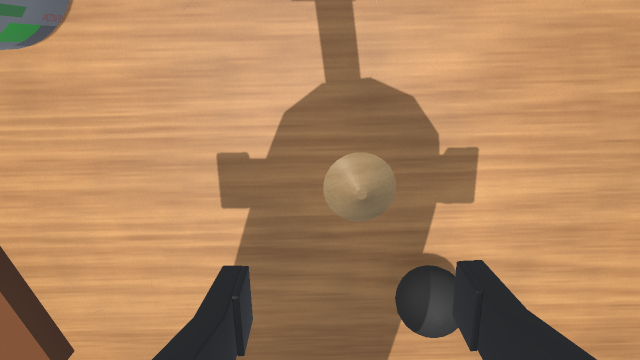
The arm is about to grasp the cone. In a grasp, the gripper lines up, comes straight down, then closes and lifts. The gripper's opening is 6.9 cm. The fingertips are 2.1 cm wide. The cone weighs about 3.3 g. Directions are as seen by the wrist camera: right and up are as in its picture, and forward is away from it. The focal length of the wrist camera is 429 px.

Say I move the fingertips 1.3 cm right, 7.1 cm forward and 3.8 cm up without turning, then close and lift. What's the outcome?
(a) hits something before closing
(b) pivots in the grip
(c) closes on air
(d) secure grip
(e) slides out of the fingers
c
